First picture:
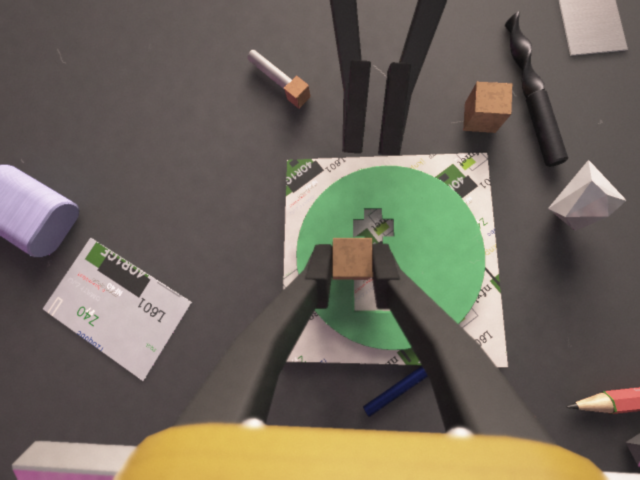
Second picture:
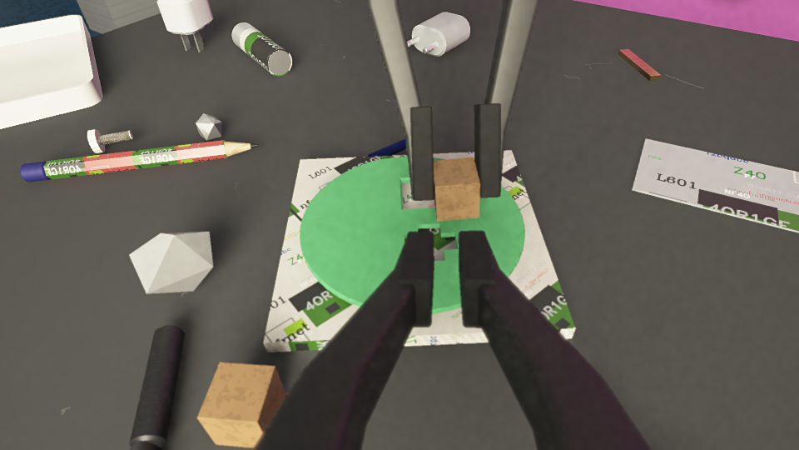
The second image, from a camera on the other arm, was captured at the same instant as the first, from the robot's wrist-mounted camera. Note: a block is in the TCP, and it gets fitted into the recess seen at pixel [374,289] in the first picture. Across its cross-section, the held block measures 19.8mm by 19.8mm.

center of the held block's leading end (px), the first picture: x=350, y=262
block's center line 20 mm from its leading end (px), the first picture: x=352, y=257
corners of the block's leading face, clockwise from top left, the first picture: x=332, y=245, x=367, y=245, x=367, y=279, x=332, y=279
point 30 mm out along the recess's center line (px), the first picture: x=379, y=287
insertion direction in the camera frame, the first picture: [0.10, 0.19, 0.98]
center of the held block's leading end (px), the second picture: x=455, y=205
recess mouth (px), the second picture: x=424, y=191
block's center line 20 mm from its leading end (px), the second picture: x=454, y=173
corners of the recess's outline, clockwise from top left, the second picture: x=401, y=179, x=445, y=177, x=450, y=205, x=403, y=207
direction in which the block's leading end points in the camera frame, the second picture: [0.09, 0.72, 0.68]
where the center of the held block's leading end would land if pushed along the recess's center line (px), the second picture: x=455, y=210
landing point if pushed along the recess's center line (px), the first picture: x=350, y=262
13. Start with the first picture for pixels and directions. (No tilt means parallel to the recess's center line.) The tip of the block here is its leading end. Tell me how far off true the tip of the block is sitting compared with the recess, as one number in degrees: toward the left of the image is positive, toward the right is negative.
4°
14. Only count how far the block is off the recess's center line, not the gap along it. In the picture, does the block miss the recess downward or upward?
It misses upward in the picture.
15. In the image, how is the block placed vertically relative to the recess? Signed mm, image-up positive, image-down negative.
+15.4 mm
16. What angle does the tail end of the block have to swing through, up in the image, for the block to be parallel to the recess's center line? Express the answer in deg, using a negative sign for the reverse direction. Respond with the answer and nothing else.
0
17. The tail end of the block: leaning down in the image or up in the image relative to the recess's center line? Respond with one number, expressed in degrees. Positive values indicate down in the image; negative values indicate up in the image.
0
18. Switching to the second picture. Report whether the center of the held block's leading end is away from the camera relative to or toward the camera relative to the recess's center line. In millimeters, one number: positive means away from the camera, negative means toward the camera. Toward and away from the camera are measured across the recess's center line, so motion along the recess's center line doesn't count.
-13.6
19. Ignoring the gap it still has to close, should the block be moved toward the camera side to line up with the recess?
No
